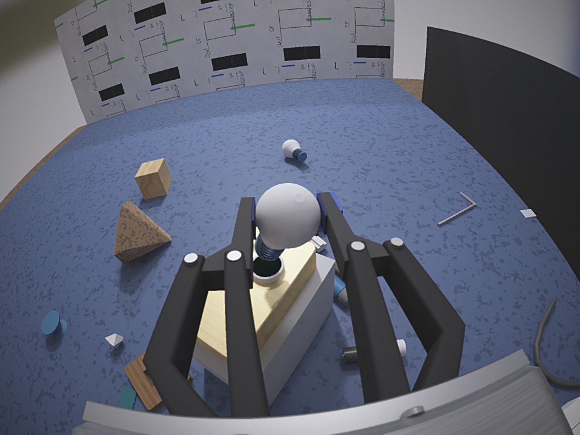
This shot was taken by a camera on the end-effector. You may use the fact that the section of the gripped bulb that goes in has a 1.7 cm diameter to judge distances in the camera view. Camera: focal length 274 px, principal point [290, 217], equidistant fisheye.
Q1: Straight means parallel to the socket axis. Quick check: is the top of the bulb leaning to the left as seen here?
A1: No.
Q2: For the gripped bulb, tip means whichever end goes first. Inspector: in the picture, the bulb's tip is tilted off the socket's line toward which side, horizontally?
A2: Left
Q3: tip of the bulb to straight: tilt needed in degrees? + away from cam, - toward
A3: -22°
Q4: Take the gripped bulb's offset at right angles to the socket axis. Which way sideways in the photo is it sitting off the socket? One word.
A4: right
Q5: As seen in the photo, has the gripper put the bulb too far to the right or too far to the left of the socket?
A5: It has put it too far to the right.
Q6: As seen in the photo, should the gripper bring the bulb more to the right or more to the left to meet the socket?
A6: It should bring it more to the left.
